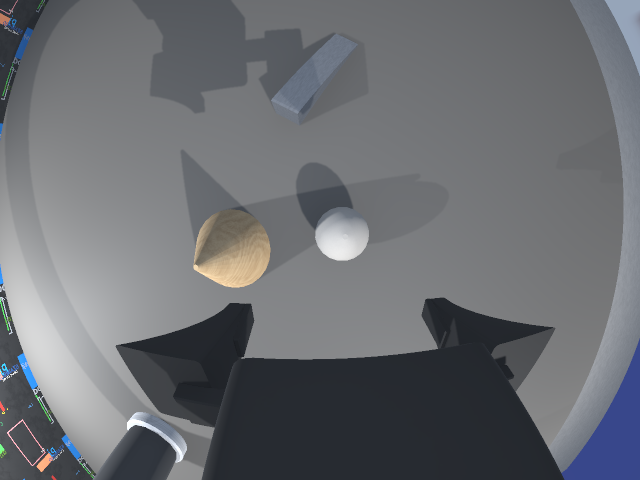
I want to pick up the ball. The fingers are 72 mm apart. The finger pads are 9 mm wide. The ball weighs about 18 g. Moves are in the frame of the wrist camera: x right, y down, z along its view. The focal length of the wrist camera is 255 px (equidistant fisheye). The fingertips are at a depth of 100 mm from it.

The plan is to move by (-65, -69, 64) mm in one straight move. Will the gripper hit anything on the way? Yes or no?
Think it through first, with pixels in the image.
Path of the gripper's tip: (340, 312) to (236, 182)
Height above the table: 105 mm to 32 mm
Nothing is in the way.
Answer: No
